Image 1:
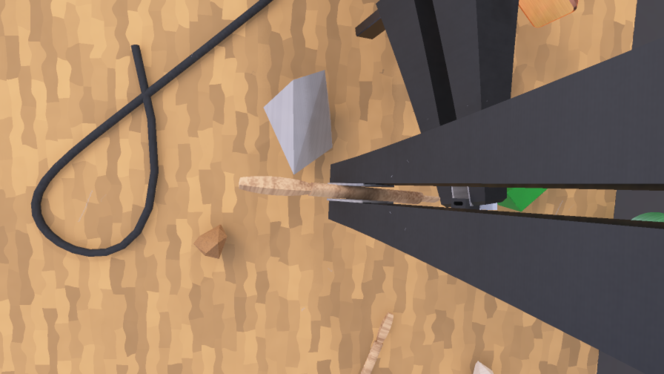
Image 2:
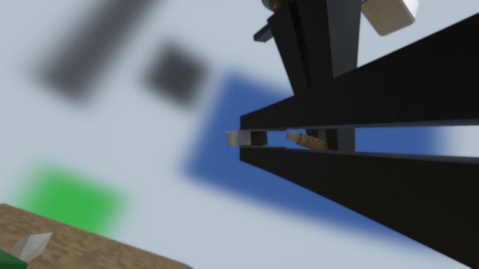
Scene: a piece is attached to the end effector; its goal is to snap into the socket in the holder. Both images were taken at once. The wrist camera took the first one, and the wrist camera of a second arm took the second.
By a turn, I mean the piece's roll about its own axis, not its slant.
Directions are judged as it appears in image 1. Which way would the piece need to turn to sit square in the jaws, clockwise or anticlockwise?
Clockwise

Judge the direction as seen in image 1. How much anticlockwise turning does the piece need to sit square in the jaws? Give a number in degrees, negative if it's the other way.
-20

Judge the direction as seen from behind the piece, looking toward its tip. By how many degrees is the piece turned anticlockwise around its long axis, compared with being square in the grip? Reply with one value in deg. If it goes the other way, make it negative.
20

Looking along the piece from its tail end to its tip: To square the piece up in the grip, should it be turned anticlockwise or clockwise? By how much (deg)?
Clockwise, 20°
